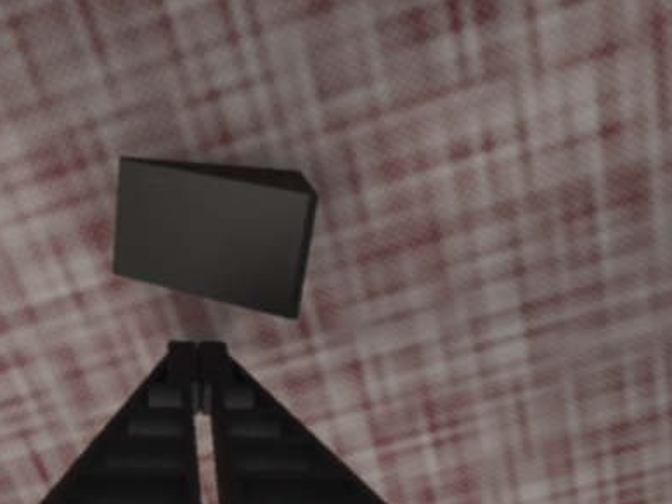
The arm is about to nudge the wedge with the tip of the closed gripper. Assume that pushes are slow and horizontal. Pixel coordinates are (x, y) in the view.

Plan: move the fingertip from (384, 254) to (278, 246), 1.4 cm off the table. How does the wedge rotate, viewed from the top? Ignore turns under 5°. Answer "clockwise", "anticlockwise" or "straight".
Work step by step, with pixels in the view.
In the view, it goes mostly left.
The center of mass is at (228, 233). Projected to the push's height, it's at (231, 242).
The push's line passes through the center of mass.
Pushing left, through the center of mass, slides it with almost no turn.
Answer: straight
